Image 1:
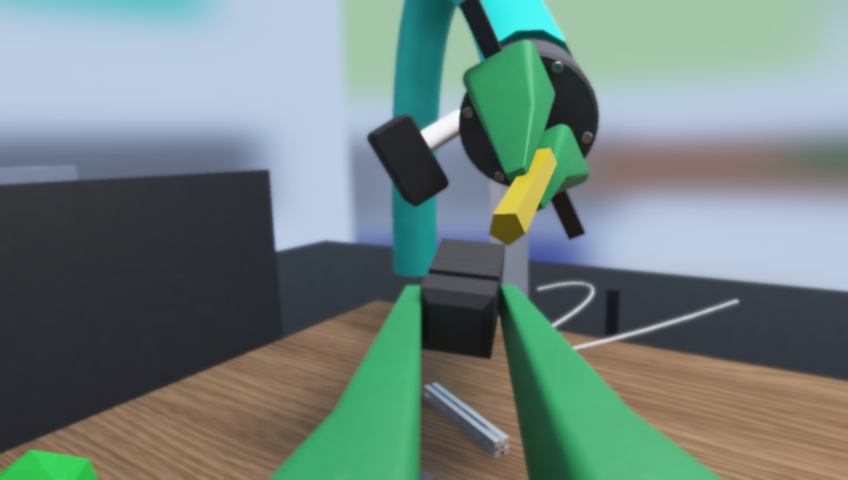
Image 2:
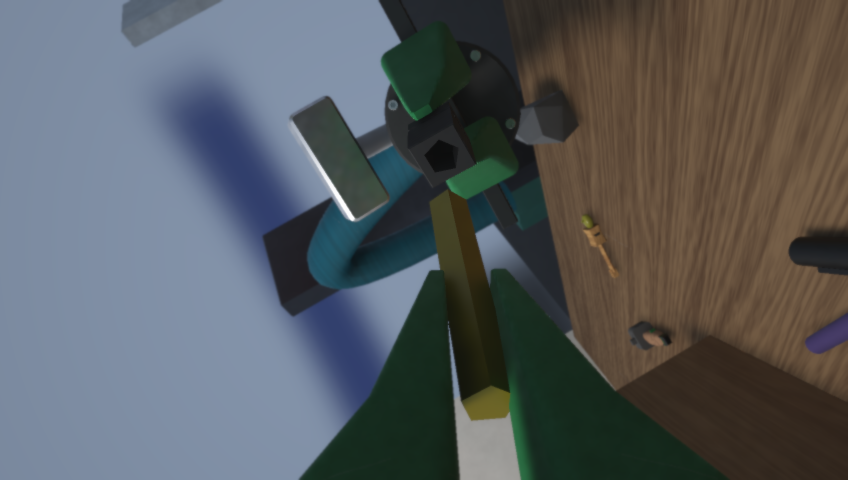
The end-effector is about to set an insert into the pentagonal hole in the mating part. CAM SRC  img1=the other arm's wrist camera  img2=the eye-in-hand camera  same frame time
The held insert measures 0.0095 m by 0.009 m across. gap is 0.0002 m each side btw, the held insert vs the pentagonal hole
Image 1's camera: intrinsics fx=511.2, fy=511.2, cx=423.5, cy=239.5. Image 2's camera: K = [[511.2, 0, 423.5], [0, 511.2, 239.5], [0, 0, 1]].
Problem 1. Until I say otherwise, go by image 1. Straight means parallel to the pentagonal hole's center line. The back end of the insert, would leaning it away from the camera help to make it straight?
Yes
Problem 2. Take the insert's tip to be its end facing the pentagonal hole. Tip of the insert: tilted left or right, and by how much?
Left by 7°
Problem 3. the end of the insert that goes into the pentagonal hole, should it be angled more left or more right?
right
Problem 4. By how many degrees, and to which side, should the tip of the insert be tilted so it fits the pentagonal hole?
7° to the right
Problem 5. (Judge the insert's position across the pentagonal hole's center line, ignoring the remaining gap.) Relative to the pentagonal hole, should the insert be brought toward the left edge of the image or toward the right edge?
It should be brought toward the left edge.
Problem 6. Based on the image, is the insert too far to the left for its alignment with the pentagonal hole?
No
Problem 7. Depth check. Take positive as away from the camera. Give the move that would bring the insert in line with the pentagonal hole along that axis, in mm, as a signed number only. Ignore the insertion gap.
+4
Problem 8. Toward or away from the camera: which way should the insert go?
Away from the camera
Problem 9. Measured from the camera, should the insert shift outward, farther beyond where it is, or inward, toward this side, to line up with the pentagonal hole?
Outward
